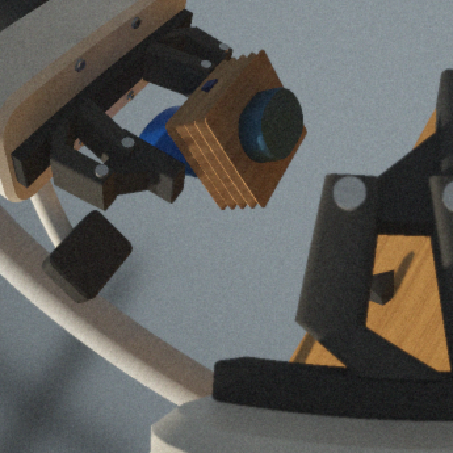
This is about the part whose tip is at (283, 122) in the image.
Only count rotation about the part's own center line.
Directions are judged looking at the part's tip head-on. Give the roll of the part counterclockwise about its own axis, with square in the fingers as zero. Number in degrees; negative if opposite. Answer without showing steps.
2
